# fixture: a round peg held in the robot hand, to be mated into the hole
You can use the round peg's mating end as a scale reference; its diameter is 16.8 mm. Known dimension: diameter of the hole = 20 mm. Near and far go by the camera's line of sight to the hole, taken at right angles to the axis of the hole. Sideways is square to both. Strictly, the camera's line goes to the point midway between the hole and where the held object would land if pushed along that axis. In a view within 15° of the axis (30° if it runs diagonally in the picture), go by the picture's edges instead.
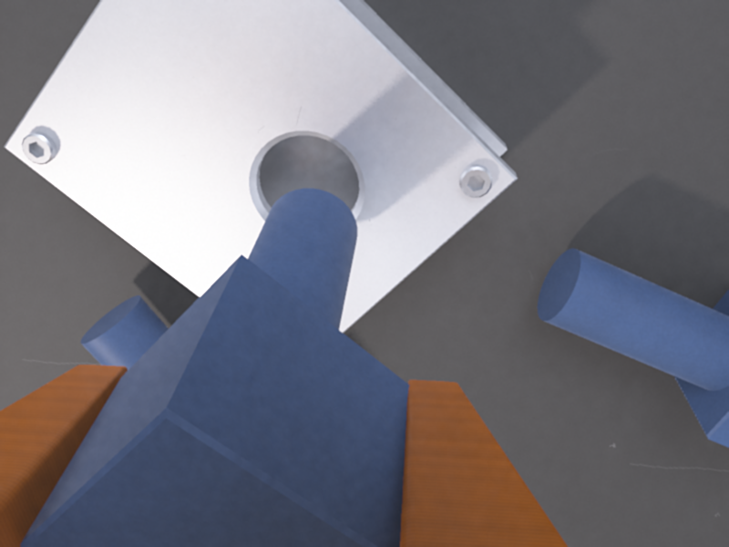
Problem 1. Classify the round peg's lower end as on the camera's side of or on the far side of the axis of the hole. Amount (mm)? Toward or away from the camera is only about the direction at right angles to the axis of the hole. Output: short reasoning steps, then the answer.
Leading end at (312, 230), hole at (306, 188)
Gap along the axis ≈ 8.7 mm
Pushed straight in, it lands at (318, 211)
Its miss has a component of 17.0 px away from the camera
Scale that way ≈ 4.76 px/mm
Offset = 17.0 / 4.76 = 3.6 mm
Final answer: Far side, 3.6 mm
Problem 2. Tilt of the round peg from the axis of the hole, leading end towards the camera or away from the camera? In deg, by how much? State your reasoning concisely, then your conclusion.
If it were straight, the round peg would be seen about 26° from end-on
It's seen about 29° from end-on
Its back end leans 29 - 26 = 3° away from the camera, so its leading end points towards the camera
Final answer: Towards, 3 deg
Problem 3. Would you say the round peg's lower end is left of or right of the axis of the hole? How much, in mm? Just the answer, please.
Right, 3.9 mm
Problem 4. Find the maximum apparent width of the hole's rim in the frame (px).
106 px
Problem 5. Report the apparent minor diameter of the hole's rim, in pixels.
96 px
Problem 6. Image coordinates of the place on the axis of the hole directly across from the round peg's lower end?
(298, 205)
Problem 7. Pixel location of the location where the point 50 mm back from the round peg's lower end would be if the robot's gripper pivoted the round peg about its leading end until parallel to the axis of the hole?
(246, 407)
